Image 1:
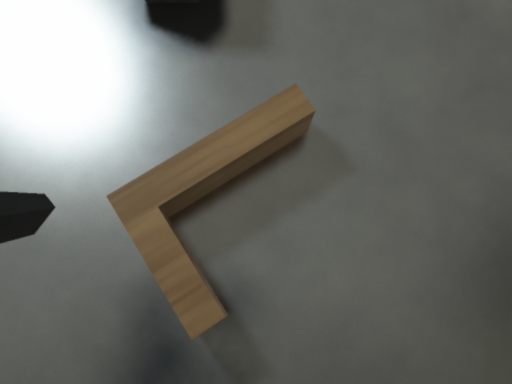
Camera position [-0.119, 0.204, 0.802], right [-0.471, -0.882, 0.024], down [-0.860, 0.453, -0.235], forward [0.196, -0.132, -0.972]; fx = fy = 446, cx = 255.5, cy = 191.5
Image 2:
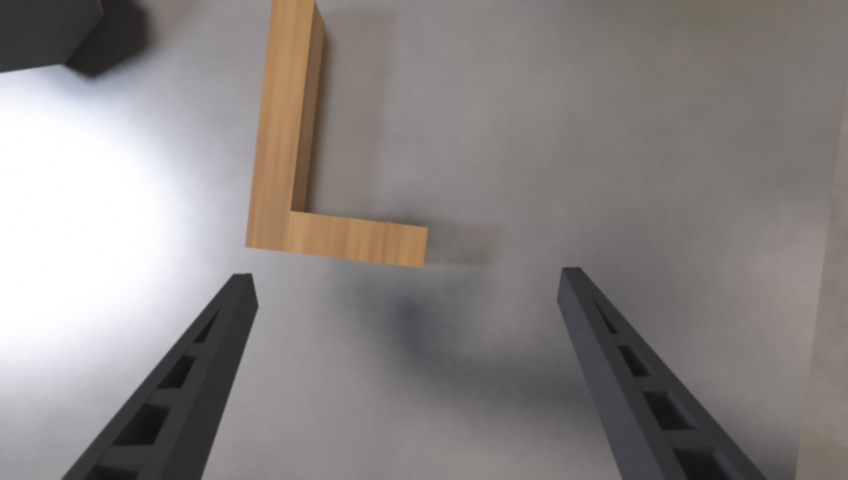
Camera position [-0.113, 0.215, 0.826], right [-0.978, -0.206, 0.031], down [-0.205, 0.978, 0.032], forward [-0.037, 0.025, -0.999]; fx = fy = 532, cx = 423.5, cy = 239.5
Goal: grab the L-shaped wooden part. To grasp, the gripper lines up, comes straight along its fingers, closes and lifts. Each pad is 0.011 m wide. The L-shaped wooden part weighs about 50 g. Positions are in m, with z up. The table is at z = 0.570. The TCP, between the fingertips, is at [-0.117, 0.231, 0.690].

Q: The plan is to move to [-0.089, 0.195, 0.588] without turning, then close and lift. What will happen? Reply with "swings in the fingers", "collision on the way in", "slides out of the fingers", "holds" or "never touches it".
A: collision on the way in

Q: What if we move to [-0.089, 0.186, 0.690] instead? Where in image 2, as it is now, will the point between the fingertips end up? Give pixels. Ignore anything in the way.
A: [339, 89]

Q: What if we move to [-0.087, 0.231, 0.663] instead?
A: [312, 256]

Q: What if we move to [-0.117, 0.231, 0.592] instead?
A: [408, 260]

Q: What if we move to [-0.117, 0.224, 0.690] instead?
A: [414, 261]
